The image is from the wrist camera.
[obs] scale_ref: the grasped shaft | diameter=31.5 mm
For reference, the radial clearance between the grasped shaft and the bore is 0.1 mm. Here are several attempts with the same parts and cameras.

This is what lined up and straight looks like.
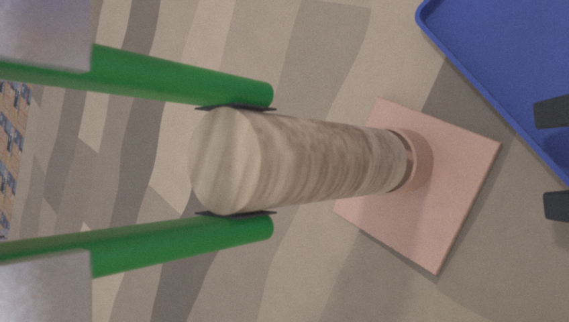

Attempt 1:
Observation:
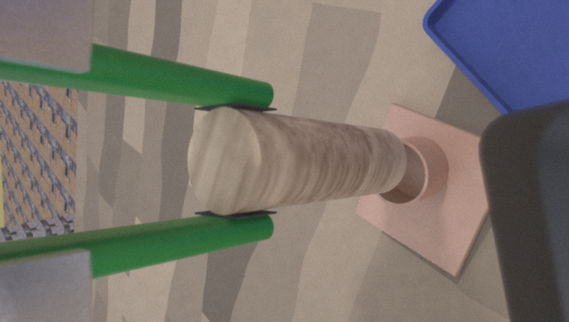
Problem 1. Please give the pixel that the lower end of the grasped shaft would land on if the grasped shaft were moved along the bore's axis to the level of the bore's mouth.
[393, 157]

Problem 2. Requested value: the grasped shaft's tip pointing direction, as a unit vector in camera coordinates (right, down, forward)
[0.63, 0.00, 0.77]

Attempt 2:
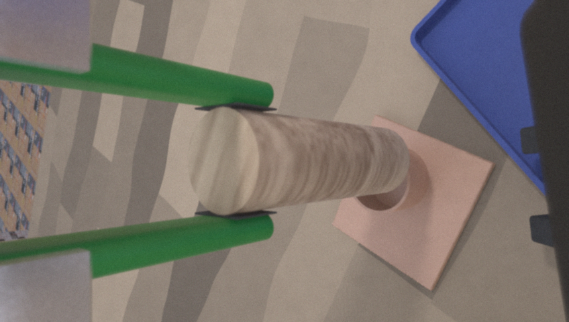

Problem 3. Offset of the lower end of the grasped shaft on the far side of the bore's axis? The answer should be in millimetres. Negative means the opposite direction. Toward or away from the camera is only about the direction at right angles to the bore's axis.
-7.0

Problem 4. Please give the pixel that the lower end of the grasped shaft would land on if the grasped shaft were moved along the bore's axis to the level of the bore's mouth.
[389, 160]

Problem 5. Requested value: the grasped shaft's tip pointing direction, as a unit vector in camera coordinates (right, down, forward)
[0.65, 0.00, 0.76]

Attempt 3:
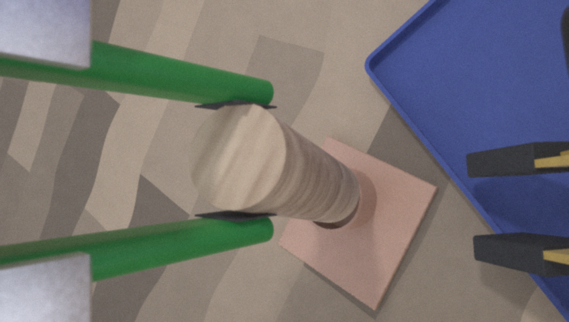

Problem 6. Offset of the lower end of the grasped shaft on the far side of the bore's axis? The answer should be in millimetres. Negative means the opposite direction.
-0.6

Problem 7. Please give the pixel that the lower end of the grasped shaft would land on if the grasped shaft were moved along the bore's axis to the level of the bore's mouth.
[331, 191]

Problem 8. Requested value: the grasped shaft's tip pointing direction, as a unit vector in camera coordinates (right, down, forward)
[0.37, 0.17, 0.91]

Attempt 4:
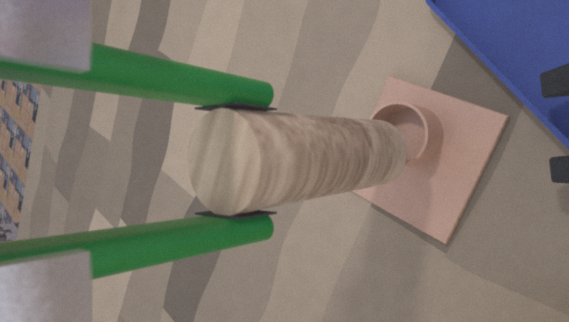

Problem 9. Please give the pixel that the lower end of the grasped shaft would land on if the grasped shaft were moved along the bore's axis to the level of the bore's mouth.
[393, 153]

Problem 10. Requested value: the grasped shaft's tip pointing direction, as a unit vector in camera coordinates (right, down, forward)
[0.63, -0.04, 0.77]

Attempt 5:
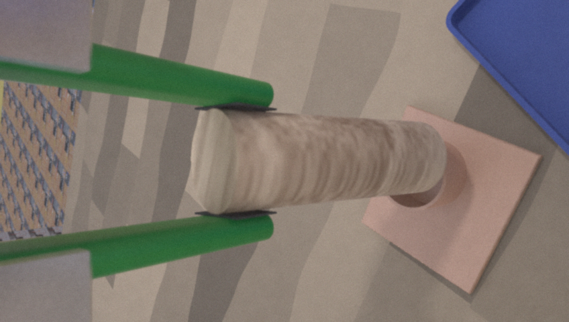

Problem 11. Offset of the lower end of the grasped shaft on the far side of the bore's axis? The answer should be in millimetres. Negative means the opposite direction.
-7.8

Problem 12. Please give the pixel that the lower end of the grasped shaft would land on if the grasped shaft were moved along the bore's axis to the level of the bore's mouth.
[425, 156]

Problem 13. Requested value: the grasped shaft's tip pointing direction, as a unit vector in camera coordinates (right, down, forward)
[0.80, -0.02, 0.59]

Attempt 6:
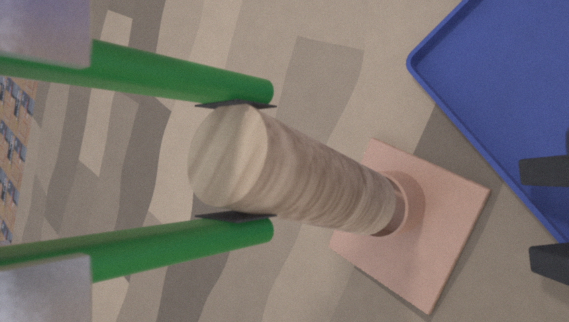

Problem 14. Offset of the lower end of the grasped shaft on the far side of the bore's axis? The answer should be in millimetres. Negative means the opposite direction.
-1.1

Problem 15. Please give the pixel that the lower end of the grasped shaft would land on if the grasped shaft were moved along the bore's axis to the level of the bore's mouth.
[376, 200]

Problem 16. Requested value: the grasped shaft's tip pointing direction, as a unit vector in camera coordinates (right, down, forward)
[0.57, 0.23, 0.79]

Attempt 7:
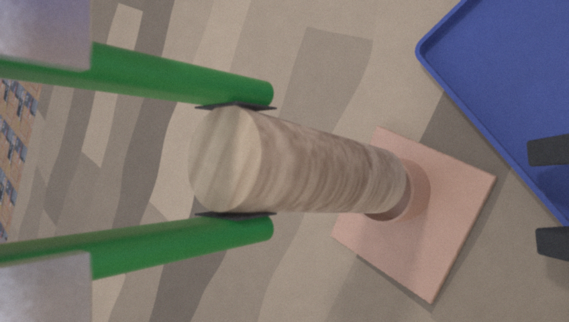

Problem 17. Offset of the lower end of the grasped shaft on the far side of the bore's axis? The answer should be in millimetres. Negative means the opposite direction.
-2.9

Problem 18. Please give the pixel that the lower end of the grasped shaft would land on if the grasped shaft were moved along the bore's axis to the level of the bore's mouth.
[385, 180]

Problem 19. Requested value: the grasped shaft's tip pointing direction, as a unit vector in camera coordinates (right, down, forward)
[0.63, 0.10, 0.77]
